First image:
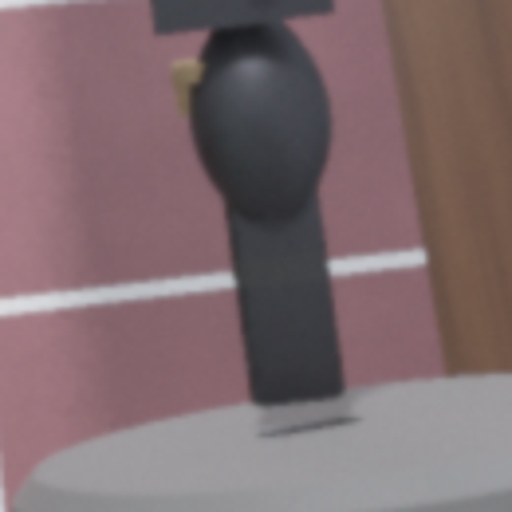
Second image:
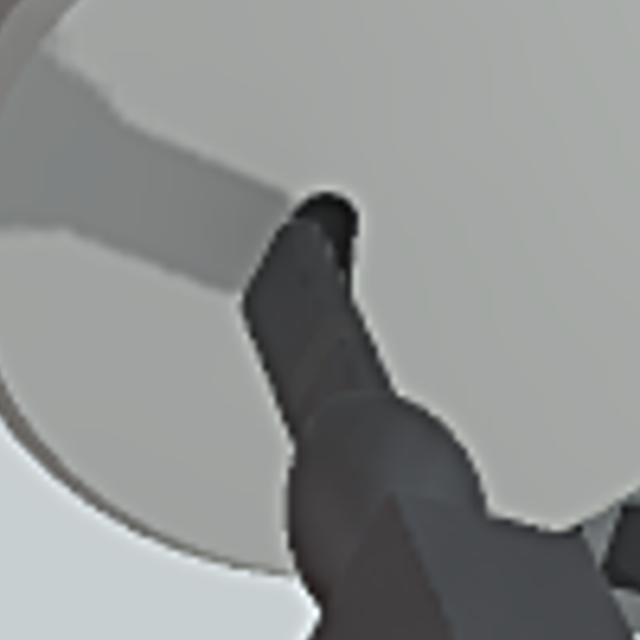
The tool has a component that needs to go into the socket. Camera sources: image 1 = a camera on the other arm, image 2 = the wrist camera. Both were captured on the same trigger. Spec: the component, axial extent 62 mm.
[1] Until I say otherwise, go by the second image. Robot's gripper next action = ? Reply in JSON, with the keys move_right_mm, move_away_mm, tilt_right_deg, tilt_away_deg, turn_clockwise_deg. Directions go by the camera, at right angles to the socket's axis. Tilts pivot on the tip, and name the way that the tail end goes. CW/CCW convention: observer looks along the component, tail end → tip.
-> {"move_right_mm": 2.1, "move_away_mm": 0.8, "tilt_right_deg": -7, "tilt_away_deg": -4, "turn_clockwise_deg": -20}
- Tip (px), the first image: [298, 398]
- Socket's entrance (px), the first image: [310, 426]
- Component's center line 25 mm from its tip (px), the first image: [249, 43]
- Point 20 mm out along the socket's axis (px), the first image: [267, 134]
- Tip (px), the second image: [281, 269]
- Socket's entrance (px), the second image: [320, 255]
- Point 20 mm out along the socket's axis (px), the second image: [373, 495]
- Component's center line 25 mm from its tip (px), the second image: [418, 597]
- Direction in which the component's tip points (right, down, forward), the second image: [-0.21, -0.40, 0.89]
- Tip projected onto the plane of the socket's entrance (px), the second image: [277, 251]
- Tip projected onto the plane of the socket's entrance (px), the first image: [302, 423]
